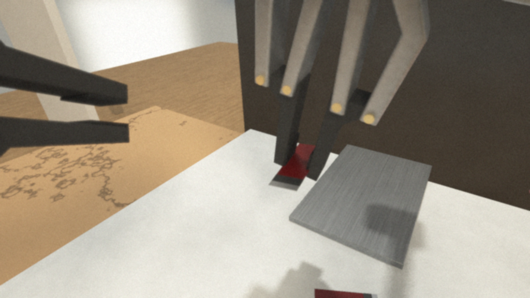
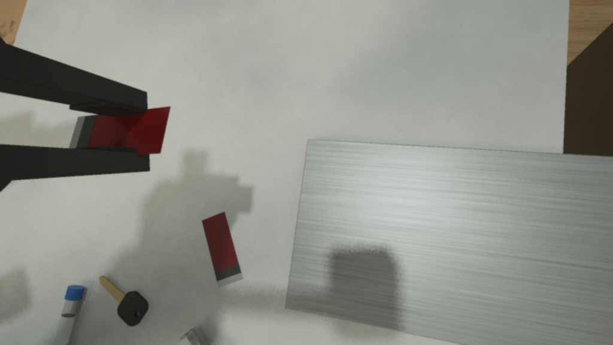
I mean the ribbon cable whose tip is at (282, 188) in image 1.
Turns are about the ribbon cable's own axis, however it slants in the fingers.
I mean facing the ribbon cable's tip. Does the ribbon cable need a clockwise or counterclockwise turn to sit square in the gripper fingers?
clockwise

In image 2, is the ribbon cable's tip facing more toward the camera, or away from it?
away

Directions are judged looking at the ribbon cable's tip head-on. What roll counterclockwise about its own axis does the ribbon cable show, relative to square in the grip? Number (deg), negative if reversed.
+18
